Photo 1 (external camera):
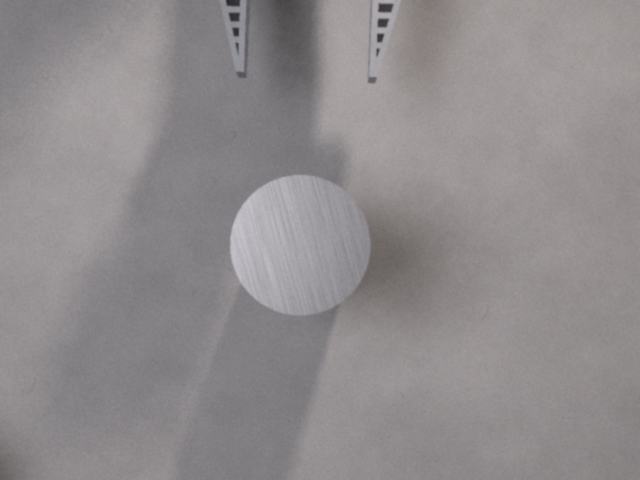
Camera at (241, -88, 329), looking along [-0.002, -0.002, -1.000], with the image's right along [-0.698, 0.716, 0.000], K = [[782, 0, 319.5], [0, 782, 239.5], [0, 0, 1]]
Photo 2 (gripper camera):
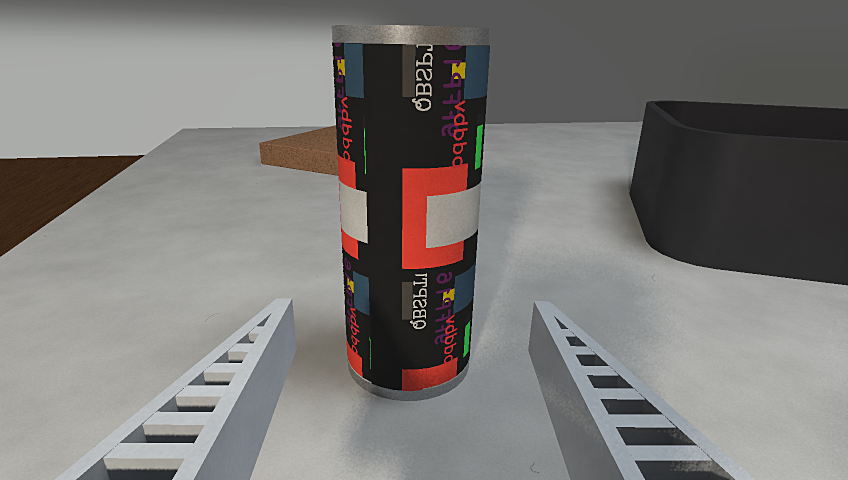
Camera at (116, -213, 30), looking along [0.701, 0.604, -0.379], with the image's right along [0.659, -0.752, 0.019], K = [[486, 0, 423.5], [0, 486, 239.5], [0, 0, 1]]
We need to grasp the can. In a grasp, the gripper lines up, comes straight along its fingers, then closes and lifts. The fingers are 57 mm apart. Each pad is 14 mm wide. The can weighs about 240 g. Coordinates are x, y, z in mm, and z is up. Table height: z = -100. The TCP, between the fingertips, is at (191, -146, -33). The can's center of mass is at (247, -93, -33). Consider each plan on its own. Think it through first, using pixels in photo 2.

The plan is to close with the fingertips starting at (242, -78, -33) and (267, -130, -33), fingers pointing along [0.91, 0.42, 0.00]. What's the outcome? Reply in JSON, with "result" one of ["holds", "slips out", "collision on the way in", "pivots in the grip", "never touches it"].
Open fingertips: (374, 211) and (518, 228)
Their height above the table: 67 mm
Way in: a finger hits the can at (351, 248).
Answer: {"result": "collision on the way in"}

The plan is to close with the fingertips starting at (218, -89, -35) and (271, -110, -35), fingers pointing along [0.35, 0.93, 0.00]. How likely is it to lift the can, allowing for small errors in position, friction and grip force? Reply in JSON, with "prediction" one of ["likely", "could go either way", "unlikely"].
Open fingertips: (345, 238) and (480, 215)
Their height above the table: 65 mm
Way in: clear.
The fingers overlap it by 19 mm from their tips.
Width at the pads: 50 mm
Once gripped, the pads press on it about 15° from head-on.
Weight: about 240 g
Center of mass: (410, 216)
The pads can hold that.
Answer: {"prediction": "likely"}

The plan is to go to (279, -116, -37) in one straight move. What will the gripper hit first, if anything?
Path of the gripper's tip: (413, 325) to (504, 220)
Height above the table: 67 mm to 63 mm
After 56 mm, a finger hits the can at (395, 267).
Answer: The can

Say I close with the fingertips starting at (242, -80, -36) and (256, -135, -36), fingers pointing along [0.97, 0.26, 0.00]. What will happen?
Open fingertips: (377, 219) and (516, 246)
Their height above the table: 64 mm
Way in: a finger hits the can at (347, 217).
Answer: A finger hits the can on the way in.

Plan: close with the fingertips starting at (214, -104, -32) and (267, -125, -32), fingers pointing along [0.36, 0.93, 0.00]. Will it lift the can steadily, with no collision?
Open fingertips: (367, 246) and (509, 221)
Their height above the table: 68 mm
Way in: clear.
The fingers overlap it by 4 mm from their tips.
They meet a corner or a slope.
That's too steep for friction to hold.
Answer: No

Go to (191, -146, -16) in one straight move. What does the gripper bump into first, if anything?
Path of the gripper's tip: (413, 325) to (414, 259)
Height above the table: 67 mm to 84 mm
Nothing is in the way.
Answer: Nothing
